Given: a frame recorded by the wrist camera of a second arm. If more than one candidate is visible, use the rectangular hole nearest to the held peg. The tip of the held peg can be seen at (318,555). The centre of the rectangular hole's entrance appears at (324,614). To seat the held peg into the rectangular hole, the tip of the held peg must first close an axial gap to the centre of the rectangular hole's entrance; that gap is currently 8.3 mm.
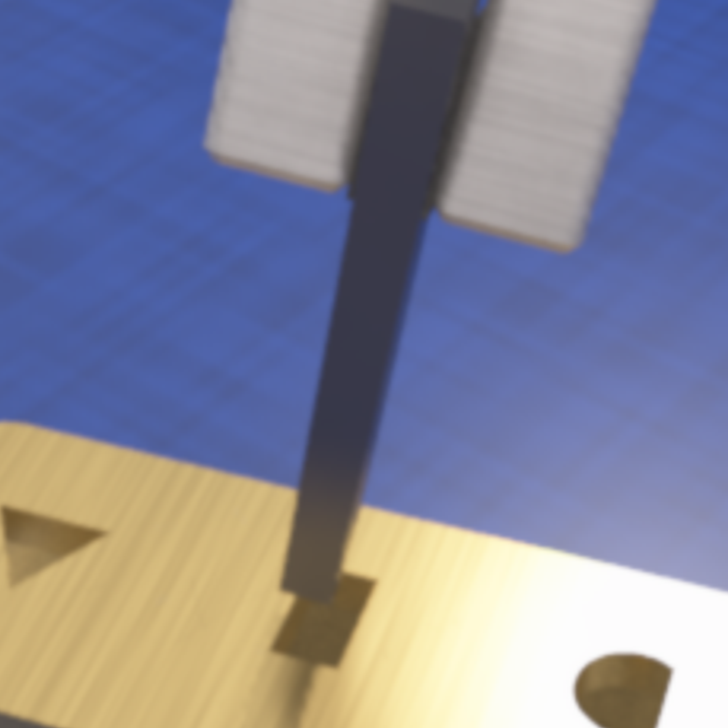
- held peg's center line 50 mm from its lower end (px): (395,197)
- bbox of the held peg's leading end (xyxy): [278, 507, 357, 606]
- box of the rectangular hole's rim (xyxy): [270, 564, 376, 668]
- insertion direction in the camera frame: [0.01, 0.65, 0.76]
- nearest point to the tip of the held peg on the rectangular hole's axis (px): (326,562)
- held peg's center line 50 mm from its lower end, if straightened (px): (331,157)
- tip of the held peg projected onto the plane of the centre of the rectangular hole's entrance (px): (317,608)

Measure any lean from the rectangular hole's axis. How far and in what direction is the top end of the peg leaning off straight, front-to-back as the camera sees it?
6° toward the camera

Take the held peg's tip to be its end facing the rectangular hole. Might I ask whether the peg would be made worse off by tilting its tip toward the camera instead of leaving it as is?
No

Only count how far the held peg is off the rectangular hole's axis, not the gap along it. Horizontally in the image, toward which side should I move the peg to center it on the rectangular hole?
The right.

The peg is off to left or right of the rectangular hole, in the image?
Left

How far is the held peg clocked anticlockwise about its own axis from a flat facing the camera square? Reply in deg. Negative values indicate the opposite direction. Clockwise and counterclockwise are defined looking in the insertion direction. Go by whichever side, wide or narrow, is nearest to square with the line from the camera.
-5

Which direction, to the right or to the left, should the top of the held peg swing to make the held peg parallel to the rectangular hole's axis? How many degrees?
left, 7 deg

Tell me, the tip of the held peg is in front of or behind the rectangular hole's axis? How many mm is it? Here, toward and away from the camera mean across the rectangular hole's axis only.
behind, 1.0 mm

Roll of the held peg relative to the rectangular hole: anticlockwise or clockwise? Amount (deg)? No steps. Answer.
anticlockwise, 5 deg

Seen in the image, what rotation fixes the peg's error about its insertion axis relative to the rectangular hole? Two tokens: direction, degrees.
clockwise 5
